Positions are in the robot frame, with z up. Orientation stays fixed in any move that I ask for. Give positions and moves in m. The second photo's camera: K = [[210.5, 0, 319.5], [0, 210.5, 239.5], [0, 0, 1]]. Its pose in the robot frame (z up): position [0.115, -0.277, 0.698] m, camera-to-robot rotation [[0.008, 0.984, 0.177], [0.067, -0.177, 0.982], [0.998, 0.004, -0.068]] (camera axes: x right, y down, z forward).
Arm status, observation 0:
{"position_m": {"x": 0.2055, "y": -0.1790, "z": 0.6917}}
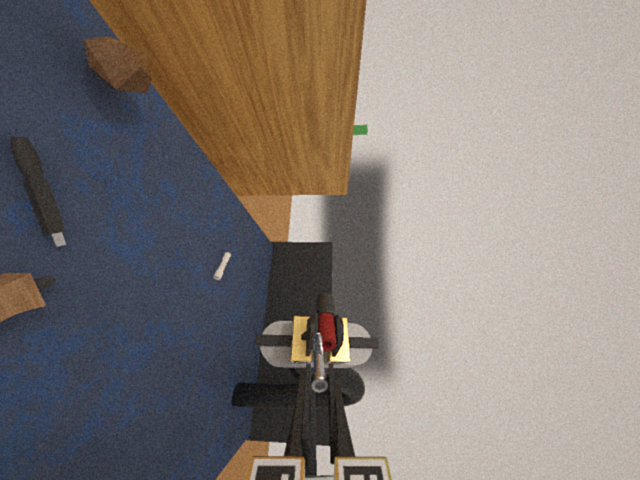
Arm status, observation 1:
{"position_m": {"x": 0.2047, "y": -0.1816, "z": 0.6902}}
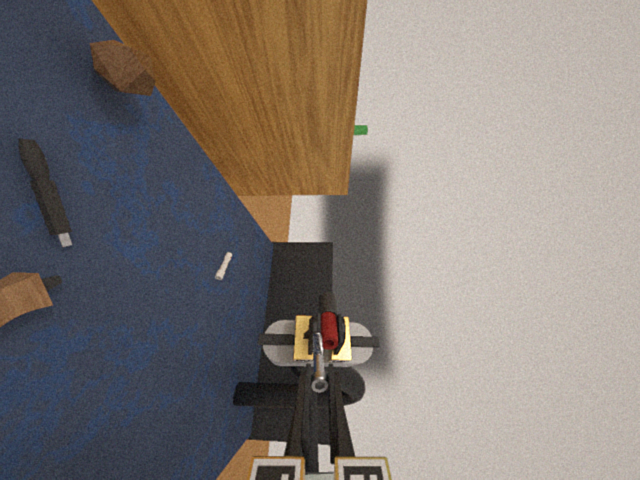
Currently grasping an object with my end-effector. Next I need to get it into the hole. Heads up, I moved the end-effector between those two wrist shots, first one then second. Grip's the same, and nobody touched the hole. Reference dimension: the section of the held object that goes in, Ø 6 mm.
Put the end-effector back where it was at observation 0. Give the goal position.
{"x": 0.2055, "y": -0.1790, "z": 0.6917}
